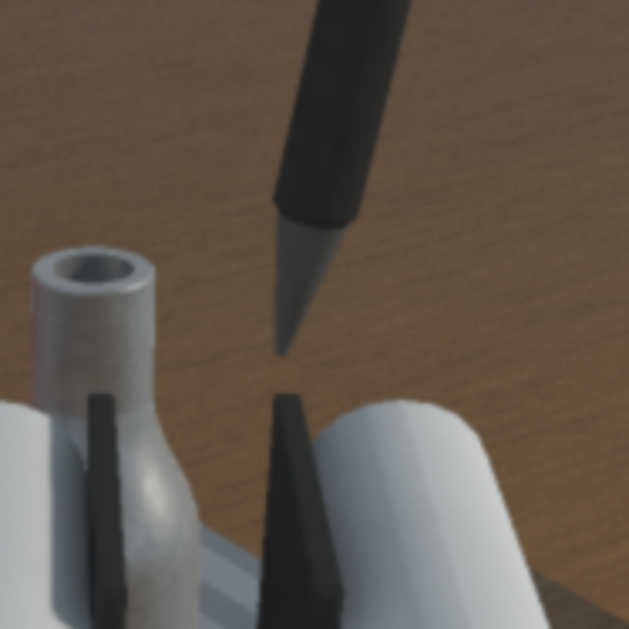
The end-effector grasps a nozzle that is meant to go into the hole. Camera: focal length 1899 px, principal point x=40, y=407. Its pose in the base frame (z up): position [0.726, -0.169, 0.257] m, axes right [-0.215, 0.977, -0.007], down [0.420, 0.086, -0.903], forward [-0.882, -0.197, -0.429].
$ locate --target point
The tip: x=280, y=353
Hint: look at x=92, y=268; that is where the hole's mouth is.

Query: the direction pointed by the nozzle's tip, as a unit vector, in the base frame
[0.06, -0.17, -0.98]
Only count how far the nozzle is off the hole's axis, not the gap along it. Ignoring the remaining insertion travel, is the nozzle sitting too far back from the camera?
No.
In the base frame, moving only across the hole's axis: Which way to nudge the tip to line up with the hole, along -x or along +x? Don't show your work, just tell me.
-x
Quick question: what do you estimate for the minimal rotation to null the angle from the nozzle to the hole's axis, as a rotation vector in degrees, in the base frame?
[10, 3, 0]
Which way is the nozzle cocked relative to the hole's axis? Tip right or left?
left
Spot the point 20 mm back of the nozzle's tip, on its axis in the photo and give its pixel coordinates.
x=320, y=186
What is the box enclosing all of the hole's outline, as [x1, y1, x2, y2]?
[51, 253, 134, 283]
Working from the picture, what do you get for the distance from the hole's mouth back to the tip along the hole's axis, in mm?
1.5
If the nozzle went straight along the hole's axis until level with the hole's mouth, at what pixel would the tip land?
x=279, y=365
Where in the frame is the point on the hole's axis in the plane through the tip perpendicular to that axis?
x=93, y=257
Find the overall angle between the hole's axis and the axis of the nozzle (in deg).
10
